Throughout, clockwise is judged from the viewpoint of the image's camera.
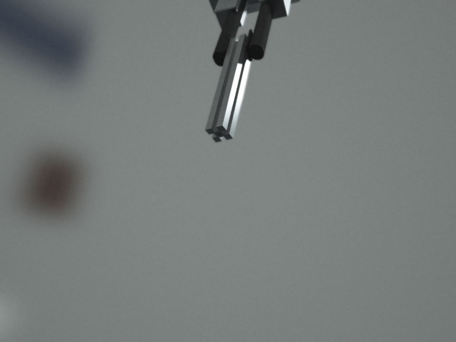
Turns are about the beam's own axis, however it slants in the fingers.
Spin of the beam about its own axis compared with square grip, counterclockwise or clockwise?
Counterclockwise
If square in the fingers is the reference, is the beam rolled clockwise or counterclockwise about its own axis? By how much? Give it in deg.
10° counterclockwise
